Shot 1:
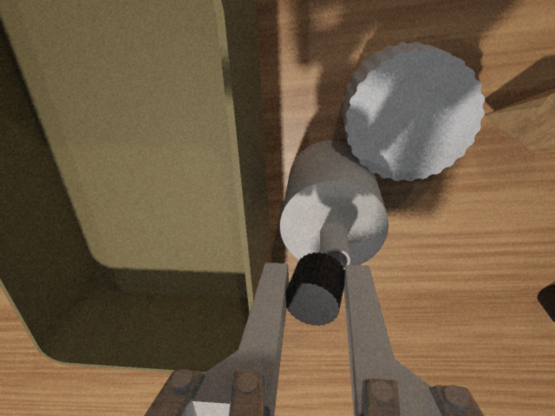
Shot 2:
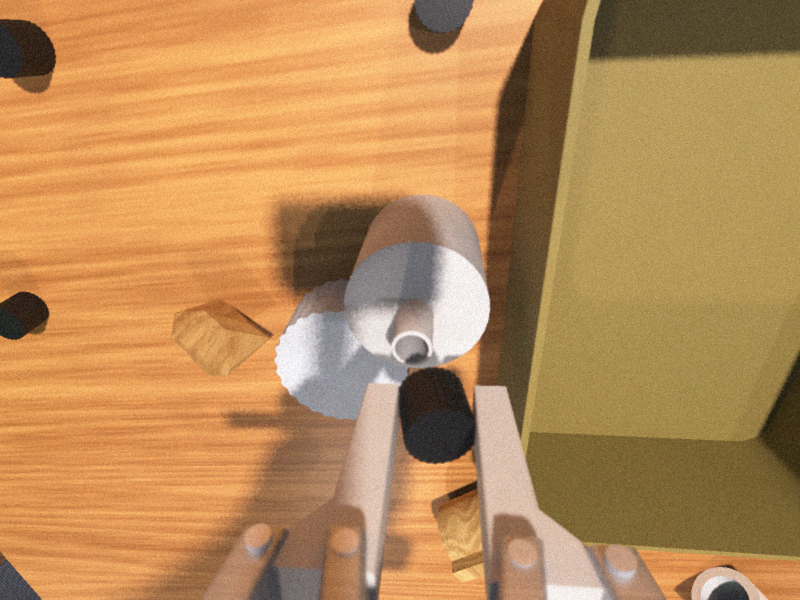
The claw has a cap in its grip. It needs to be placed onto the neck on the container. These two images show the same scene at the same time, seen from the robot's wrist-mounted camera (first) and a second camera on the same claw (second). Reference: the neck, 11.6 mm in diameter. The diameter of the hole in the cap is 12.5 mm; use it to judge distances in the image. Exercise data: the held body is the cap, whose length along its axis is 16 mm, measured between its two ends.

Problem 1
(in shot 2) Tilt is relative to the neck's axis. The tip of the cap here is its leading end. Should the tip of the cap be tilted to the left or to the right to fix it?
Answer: The tip should be tilted to the right.
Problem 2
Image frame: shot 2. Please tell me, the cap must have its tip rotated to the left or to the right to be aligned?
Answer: To the right.
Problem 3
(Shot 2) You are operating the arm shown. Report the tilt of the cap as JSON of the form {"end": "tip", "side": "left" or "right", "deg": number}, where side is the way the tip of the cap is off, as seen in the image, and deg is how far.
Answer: {"end": "tip", "side": "left", "deg": 10.9}
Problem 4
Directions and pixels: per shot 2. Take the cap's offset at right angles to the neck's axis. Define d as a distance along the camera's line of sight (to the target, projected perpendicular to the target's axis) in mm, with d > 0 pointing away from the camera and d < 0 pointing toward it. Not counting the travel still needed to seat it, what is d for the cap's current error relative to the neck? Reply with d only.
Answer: 4.6
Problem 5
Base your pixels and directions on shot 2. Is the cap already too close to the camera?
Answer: No
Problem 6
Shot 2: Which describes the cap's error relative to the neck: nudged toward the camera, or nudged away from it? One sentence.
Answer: It's nudged away from the camera.
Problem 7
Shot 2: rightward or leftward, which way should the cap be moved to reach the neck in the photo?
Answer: leftward
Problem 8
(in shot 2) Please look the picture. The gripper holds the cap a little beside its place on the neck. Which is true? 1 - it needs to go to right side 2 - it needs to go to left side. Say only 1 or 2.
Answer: 2
